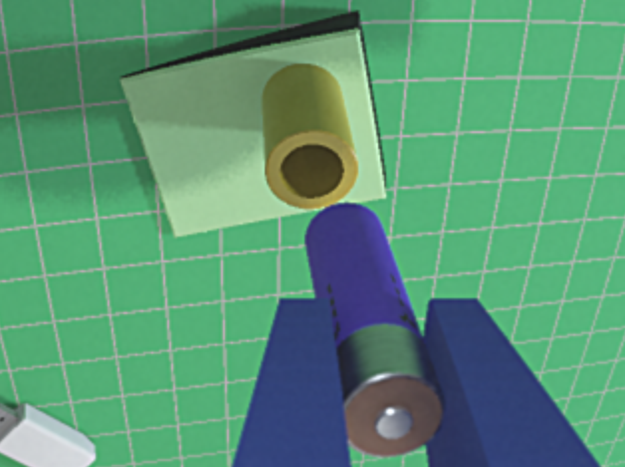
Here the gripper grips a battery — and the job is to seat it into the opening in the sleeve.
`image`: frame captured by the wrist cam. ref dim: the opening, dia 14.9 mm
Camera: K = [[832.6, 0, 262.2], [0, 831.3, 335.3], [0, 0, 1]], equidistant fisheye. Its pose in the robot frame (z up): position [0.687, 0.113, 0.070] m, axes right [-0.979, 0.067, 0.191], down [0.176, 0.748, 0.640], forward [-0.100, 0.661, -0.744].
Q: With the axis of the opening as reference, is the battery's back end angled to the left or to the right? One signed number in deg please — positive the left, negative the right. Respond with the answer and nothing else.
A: -3

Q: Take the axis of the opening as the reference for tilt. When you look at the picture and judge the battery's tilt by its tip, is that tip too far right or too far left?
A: The tip is too far left.

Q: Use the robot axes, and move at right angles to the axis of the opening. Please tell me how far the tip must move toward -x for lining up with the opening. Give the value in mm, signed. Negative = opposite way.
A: -3.0

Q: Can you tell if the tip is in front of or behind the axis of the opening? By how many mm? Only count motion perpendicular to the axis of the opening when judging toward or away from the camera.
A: in front, 13.1 mm

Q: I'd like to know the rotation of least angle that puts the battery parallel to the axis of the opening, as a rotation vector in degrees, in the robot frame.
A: [-8, 2, 1]

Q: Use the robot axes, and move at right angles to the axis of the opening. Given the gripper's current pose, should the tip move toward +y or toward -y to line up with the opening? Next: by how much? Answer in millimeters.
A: +y, 13.5 mm

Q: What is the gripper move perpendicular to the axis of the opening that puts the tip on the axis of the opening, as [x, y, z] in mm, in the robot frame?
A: [3.0, 13.5, -0.9]

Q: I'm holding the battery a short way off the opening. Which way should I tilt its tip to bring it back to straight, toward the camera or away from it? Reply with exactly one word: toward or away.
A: toward

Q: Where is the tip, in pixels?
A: (344, 237)

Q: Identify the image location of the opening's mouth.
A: (311, 171)

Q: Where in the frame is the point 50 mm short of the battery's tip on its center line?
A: (392, 419)

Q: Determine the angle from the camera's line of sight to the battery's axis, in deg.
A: 29 degrees

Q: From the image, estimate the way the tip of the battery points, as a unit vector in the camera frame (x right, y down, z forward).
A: [-0.04, -0.57, 0.82]

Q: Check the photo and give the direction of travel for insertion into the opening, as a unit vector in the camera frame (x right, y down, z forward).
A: [-0.02, -0.68, 0.73]

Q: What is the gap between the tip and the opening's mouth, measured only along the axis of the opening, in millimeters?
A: 44.5 mm

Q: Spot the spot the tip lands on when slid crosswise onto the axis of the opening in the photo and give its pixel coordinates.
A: (327, 295)

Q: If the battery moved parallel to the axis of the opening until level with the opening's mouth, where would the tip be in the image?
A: (324, 119)

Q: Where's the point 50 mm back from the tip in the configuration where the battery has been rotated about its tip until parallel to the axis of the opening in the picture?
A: (378, 458)
